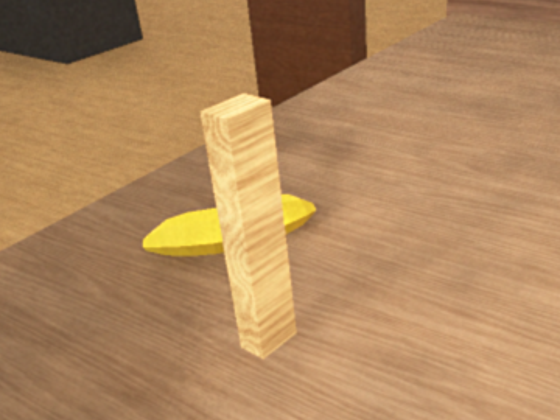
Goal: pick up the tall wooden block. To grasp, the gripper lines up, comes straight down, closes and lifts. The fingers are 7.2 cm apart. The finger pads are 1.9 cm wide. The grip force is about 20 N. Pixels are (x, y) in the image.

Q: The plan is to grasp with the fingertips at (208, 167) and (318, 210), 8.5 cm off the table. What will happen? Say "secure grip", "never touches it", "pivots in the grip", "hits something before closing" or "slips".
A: secure grip
